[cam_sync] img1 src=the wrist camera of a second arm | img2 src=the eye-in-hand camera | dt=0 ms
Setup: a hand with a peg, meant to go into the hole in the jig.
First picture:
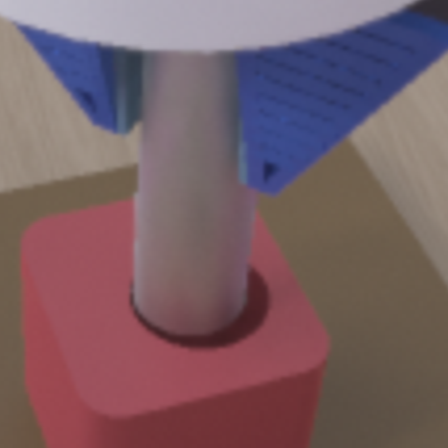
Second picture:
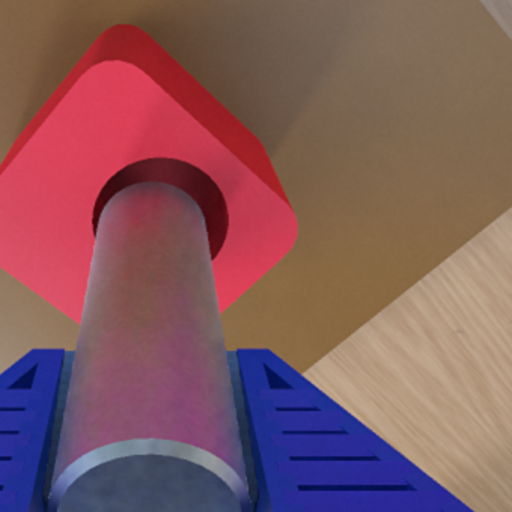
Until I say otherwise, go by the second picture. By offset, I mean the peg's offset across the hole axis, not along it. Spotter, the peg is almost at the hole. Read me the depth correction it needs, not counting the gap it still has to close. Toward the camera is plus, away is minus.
+1.3 mm
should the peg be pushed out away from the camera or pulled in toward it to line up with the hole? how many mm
pulled in toward the camera, 1.3 mm
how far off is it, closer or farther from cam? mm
farther, 1.3 mm
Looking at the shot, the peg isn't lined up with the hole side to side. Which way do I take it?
Right
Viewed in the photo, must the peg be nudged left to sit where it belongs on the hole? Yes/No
No
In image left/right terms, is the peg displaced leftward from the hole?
Yes
